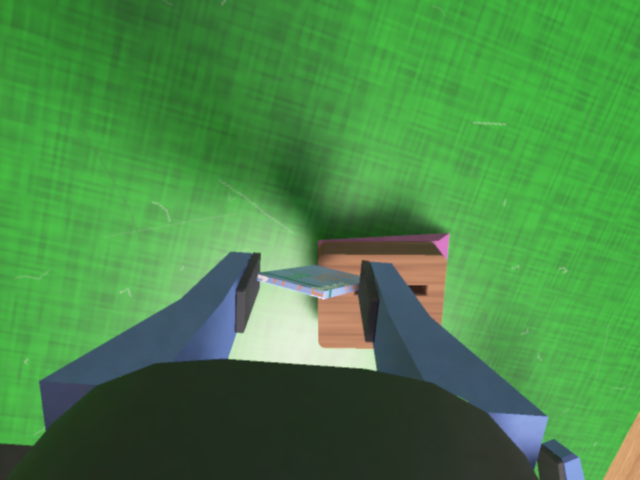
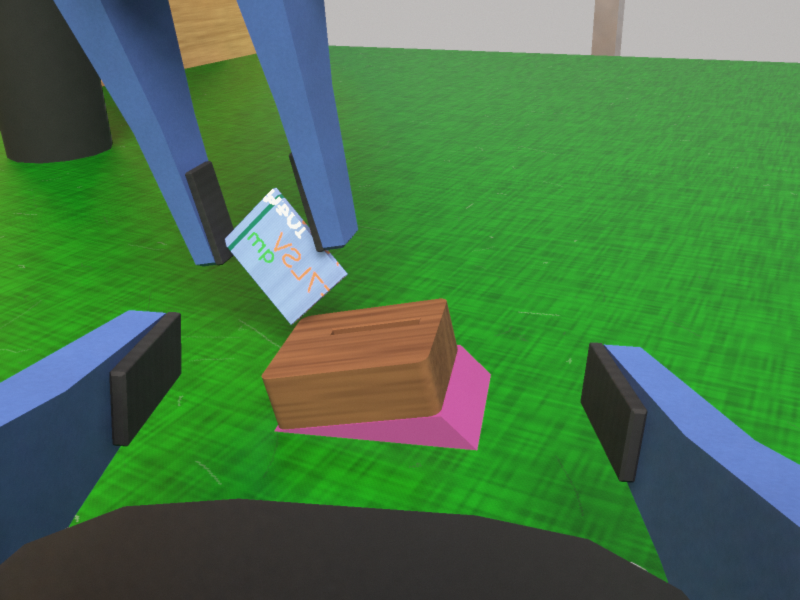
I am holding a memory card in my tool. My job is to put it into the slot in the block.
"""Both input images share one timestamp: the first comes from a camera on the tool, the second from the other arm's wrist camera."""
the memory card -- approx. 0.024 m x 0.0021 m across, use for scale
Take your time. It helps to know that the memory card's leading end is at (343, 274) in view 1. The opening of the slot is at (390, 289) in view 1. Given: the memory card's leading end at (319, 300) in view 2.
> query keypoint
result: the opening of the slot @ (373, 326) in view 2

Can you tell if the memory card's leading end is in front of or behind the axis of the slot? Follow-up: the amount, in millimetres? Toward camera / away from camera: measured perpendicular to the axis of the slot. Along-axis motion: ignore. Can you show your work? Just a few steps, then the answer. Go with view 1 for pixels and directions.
View 1: leading end at (343, 274), slot at (390, 289)
View 2: leading end at (319, 300), slot at (373, 326)
Let g be the gap along the axis, d the offset away from view 1's camera, and s the offset to the right in view 1
s ≈ -14.7 mm
In view 1 it looks -9.4 mm out along the axis: 0.42 g + 0.9 d + 0.1 s = -9.4
In view 2 it looks 11.4 mm out along the axis: 0.92 g - 0.4 d - 0.05 s = 11.4
Solving: g = 6.5 mm, d = -11.8 mm
Answer: 11.8 mm in front

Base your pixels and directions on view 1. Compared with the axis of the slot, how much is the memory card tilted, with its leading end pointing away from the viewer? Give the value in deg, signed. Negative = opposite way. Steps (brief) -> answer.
Leading end at (343, 274)
30 mm back along its center line: (292, 284)
If it were straight, that would be at (347, 315)
The difference has a component of 33.5 px toward the viewer
At about 3.31 px/mm, that's 33.5 / 3.31 = 10.1 mm
Its rear end leans asin(10.1 / 30) = 20° that way, so its leading end points away from the viewer
Answer: 20

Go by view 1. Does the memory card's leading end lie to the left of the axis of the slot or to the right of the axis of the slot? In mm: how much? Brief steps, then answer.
Leading end at (343, 274), slot at (390, 289)
Gap along the axis ≈ 6.6 mm
Pushed straight in, it lands at (343, 267)
Its miss has a component of 41.7 px to the left
Scale that way ≈ 2.84 px/mm
Offset = 41.7 / 2.84 = 14.7 mm
Answer: 14.7 mm left

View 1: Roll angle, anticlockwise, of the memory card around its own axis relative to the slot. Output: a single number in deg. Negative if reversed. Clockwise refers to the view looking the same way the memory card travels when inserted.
-4
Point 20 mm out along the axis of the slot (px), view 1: (398, 315)
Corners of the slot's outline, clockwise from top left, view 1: (354, 284), (426, 285), (426, 294), (354, 294)
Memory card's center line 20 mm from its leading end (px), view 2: (275, 246)
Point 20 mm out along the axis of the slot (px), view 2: (355, 259)
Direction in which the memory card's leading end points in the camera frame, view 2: [0.64, 0.77, -0.03]
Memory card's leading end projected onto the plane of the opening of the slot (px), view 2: (325, 320)
